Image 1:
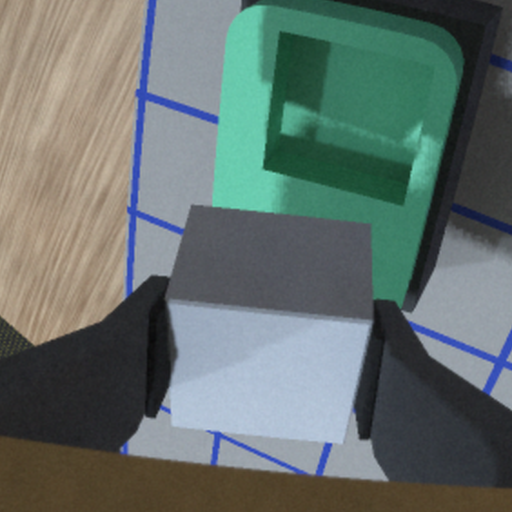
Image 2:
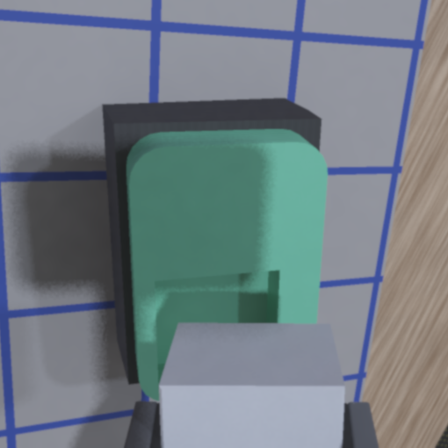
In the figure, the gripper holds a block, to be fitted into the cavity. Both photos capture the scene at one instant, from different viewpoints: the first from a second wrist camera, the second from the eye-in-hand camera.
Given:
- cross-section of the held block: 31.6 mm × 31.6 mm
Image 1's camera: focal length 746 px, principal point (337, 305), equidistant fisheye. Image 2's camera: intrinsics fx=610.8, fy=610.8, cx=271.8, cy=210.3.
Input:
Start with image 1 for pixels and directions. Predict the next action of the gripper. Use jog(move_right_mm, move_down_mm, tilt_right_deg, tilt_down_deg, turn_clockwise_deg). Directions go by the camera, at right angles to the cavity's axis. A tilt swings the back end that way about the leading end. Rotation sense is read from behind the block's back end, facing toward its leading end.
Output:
jog(1.2, -14.5, -14, -8, 1)
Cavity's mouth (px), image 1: (343, 120)
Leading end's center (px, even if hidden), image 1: (274, 279)
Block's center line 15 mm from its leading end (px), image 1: (267, 336)
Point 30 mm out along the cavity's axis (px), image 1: (305, 172)
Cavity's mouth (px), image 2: (218, 330)
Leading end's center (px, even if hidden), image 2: (254, 389)
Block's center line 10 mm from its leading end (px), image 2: (253, 416)
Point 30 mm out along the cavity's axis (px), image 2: (240, 394)
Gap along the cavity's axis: 47 mm
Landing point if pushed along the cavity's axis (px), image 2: (215, 286)
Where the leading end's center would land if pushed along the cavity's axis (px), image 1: (338, 176)
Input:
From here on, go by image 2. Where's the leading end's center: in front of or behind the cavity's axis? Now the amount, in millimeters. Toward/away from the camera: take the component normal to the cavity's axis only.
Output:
14 mm in front
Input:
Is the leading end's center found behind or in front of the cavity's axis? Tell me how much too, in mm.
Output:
14 mm in front
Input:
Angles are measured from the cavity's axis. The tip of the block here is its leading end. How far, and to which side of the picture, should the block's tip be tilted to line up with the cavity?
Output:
12° to the left
